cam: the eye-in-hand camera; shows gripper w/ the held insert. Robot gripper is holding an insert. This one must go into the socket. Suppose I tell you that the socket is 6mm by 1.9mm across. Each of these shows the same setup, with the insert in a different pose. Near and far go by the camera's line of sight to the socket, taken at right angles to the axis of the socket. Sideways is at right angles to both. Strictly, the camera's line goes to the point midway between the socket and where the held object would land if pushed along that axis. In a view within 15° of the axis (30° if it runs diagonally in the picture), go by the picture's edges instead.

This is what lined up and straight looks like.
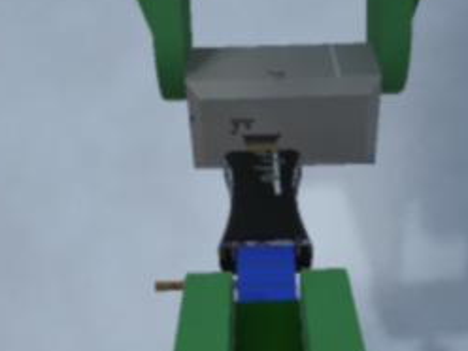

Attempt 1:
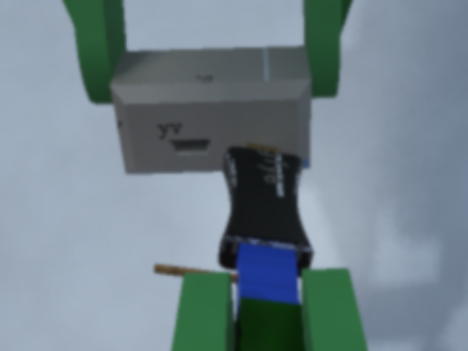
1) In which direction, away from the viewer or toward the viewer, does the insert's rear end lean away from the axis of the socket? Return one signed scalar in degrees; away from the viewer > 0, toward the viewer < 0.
0
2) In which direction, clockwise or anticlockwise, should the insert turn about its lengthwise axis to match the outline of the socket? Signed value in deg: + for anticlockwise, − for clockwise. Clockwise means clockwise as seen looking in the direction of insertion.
11
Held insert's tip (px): [262, 148]
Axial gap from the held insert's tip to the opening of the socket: 0.2 mm

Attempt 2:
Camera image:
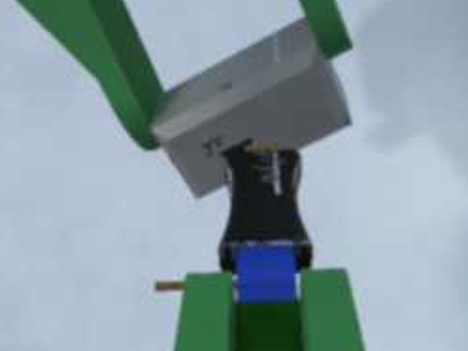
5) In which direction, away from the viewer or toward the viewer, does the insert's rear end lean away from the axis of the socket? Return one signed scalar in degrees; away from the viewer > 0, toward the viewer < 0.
0
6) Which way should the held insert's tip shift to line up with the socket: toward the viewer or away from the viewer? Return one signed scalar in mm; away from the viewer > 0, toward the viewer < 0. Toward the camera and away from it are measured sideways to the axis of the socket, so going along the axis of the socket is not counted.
3.5
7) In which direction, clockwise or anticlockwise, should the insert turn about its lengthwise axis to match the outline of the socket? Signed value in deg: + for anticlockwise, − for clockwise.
26
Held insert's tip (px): [262, 148]
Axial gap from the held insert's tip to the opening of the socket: 6.2 mm

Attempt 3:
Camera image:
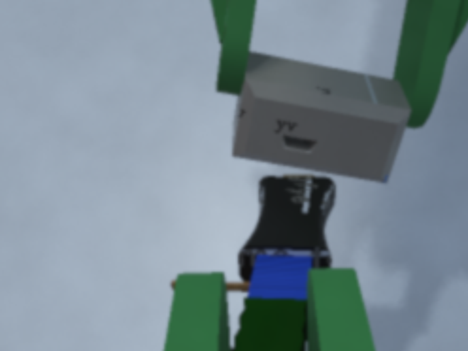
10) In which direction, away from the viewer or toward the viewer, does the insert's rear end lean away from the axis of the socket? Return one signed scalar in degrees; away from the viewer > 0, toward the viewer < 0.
-7
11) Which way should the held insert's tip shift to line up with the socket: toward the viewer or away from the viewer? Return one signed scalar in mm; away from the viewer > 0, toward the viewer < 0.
2.4
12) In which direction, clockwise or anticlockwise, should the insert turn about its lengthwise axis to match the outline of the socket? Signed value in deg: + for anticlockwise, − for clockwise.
-13
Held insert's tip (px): [299, 178]
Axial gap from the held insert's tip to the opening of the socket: 17.1 mm

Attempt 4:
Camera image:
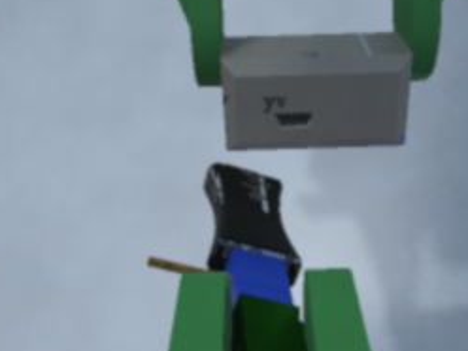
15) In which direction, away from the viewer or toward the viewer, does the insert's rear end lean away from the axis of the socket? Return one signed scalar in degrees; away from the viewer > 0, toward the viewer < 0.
0
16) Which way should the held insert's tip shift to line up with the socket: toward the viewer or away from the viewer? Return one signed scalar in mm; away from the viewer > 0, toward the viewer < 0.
-5.4
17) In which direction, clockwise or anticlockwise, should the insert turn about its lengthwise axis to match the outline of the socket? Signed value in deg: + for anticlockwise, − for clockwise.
20
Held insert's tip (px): [240, 171]
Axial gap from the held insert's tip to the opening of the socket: 5.9 mm

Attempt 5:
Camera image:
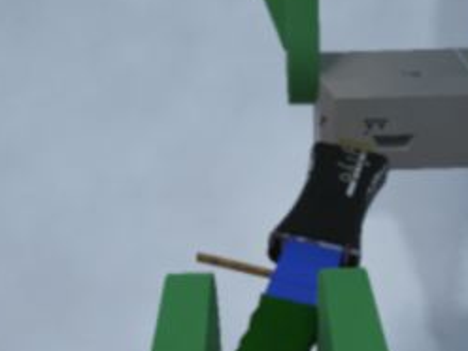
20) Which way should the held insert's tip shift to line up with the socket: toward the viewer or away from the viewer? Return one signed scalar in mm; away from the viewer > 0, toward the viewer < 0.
2.3
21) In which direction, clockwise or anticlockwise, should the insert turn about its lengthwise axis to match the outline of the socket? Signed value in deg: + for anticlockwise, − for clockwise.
7
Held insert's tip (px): [356, 145]
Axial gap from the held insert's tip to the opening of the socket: 1.3 mm

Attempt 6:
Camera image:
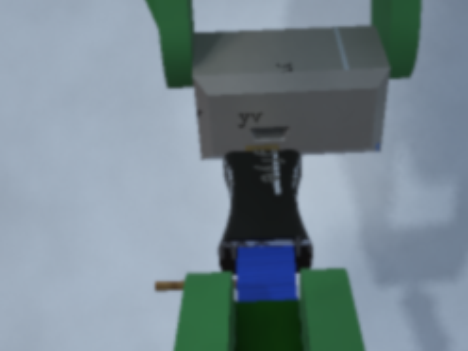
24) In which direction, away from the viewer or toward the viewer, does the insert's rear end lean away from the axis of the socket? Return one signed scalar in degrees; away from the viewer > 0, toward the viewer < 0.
-7
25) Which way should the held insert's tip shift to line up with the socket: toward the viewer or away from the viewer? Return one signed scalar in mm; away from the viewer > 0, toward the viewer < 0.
-0.2
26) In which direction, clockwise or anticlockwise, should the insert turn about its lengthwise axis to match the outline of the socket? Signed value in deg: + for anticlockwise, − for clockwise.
0
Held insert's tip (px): [262, 148]
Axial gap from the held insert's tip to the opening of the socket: 3.4 mm

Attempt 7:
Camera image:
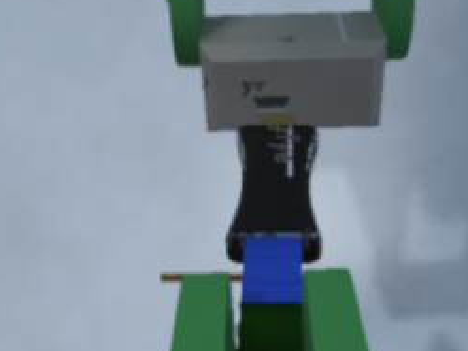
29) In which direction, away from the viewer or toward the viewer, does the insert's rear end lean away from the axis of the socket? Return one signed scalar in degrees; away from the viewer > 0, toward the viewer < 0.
6
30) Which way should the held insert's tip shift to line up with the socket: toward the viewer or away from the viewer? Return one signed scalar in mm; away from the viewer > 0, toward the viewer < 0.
2.6
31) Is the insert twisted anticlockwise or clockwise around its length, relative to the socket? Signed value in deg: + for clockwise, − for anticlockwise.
0
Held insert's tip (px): [278, 119]
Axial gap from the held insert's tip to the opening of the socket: 11.8 mm
